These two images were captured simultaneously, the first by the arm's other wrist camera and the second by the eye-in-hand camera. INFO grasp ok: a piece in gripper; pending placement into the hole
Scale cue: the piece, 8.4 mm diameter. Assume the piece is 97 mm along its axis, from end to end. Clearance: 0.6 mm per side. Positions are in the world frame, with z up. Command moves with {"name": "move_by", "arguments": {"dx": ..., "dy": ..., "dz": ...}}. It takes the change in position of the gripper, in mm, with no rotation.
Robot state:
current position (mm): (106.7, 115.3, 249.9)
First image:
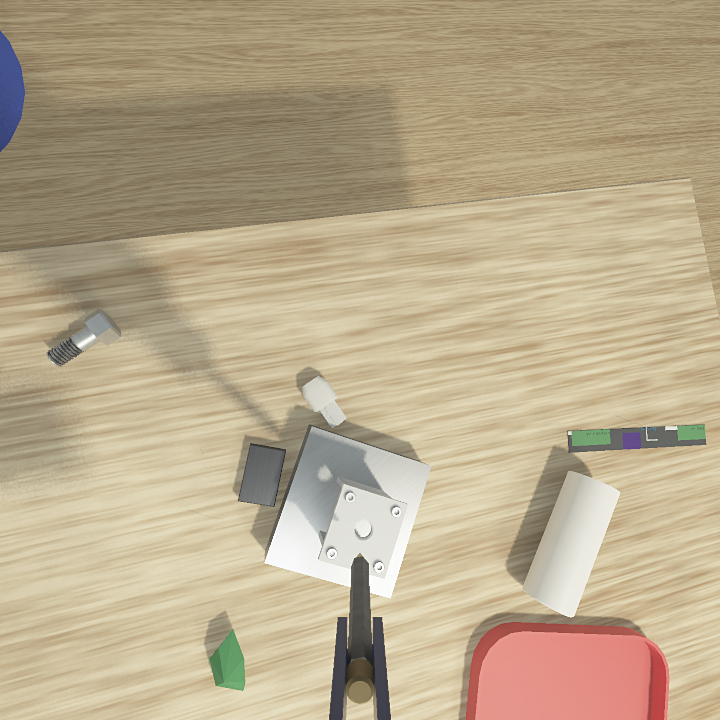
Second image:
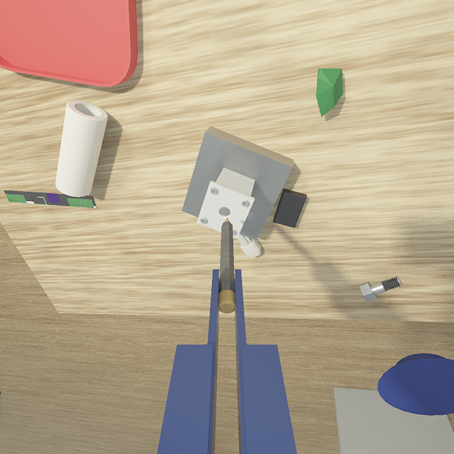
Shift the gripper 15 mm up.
{"name": "move_by", "arguments": {"dx": 0.0, "dy": 0.0, "dz": 15.0}}
